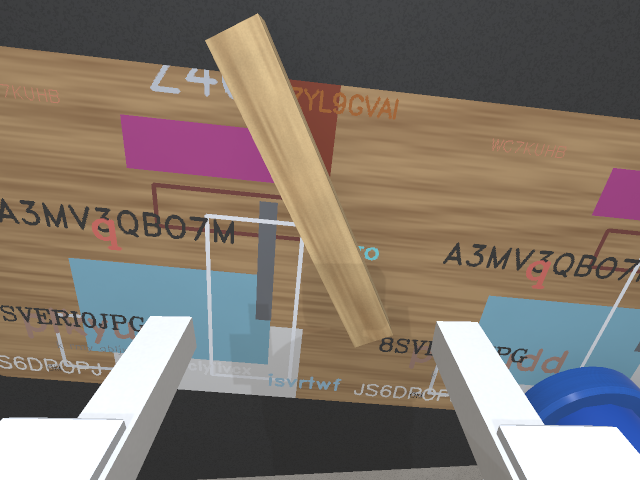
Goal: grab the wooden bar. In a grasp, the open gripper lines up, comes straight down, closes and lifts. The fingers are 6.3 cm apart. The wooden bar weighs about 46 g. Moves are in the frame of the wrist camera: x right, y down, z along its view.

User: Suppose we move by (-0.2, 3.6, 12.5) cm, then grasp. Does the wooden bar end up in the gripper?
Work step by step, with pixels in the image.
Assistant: Open fingertips: (263, 336) and (364, 338)
Their height above the table: 1.0 cm
Way in: a finger hits the wooden bar at (371, 341).
Answer: No

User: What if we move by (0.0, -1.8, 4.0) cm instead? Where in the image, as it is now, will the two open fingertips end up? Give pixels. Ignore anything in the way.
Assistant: (232, 256) and (398, 259)

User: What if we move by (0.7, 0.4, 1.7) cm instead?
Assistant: (237, 329) and (436, 332)
